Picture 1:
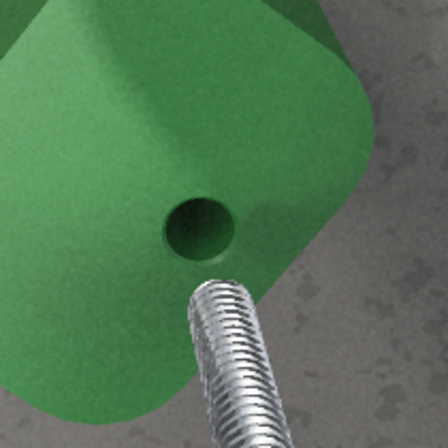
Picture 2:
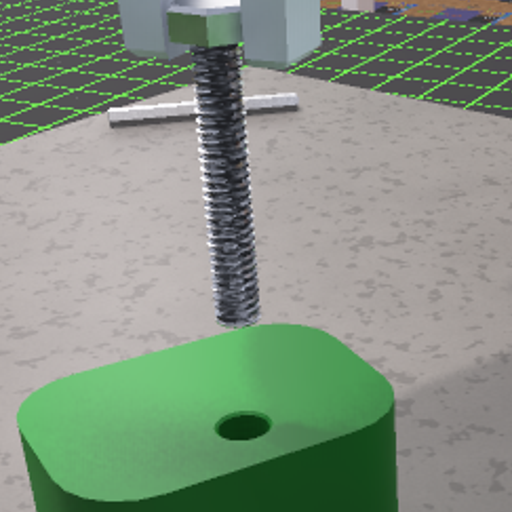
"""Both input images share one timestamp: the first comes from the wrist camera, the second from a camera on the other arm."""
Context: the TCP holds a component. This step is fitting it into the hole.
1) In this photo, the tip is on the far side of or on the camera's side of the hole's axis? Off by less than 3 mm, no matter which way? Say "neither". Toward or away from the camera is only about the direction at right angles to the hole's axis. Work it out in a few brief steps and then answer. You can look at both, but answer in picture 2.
Picture 2: tip at (238, 319), hole at (243, 425)
Picture 1: tip at (219, 306), hole at (200, 232)
Let g be the gap along the axis, d the offset away from picture 2's camera, and s the offset to the right in picture 2
s ≈ 0.8 mm
In picture 2 it looks 13.7 mm out along the axis: 0.86 g + 0.51 d = 13.7
In picture 1 it looks 6.5 mm out along the axis: 0.5 g - 0.82 d - 0.29 s = 6.5
Solving: g = 15.3 mm, d = 1.1 mm
Answer: neither

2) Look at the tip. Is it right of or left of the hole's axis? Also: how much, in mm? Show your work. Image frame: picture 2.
Tip at (238, 319), hole at (243, 425)
Gap along the axis ≈ 15.2 mm
Pushed straight in, it lands at (248, 420)
Its miss has a component of 5.7 px right
Scale that way ≈ 7.52 px/mm
Offset = 5.7 / 7.52 = 0.8 mm
Answer: right, 0.8 mm

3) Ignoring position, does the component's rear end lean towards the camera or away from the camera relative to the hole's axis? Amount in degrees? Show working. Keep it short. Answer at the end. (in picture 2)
If it were straight, the component would be seen about 64° from end-on
It's seen about 65° from end-on
Its rear end leans 65 - 64 = 1° away from the camera, so its tip points towards the camera
Answer: away, 1 degree
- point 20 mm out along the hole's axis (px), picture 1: (225, 352)
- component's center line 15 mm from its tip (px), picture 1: (244, 410)
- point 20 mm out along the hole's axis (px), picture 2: (228, 289)
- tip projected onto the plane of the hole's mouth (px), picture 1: (201, 219)

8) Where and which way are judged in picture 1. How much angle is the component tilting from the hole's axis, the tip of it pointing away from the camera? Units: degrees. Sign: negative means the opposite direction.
1

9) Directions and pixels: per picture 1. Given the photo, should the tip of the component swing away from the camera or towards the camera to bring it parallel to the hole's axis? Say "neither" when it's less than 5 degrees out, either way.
neither
